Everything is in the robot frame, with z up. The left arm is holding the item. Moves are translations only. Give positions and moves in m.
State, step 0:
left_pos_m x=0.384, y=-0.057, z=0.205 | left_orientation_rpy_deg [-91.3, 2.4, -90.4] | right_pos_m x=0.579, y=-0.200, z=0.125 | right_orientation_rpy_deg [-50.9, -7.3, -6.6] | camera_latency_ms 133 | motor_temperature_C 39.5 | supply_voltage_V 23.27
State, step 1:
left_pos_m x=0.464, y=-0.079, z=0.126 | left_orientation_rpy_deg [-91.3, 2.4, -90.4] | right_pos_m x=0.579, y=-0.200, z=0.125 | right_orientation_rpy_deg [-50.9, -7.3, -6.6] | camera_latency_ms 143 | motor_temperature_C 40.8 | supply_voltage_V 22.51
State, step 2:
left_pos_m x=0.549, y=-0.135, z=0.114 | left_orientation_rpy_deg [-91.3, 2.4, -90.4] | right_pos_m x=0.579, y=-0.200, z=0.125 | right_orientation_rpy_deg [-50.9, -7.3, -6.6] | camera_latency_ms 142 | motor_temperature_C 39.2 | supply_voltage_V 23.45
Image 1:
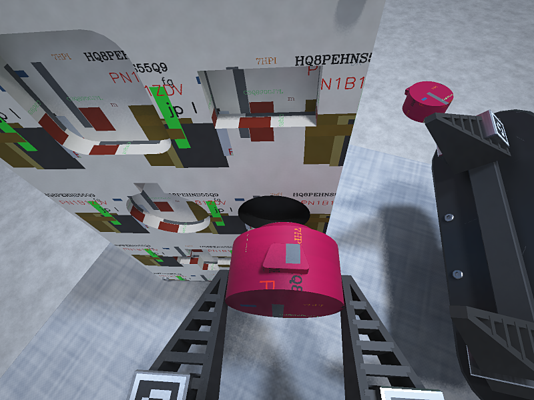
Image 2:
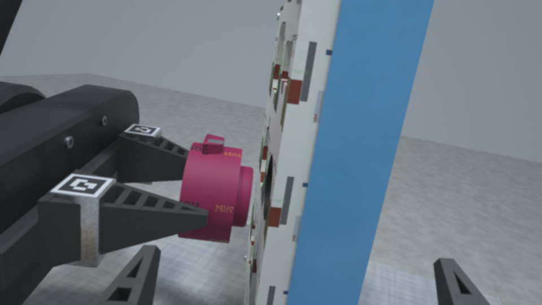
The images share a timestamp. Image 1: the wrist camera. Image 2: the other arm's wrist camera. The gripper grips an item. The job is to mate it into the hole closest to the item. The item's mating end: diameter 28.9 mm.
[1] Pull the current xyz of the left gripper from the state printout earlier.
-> x=0.549, y=-0.135, z=0.114
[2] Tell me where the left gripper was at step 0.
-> x=0.384, y=-0.057, z=0.205
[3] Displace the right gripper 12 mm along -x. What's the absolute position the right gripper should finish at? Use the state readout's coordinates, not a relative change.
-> x=0.567, y=-0.200, z=0.125
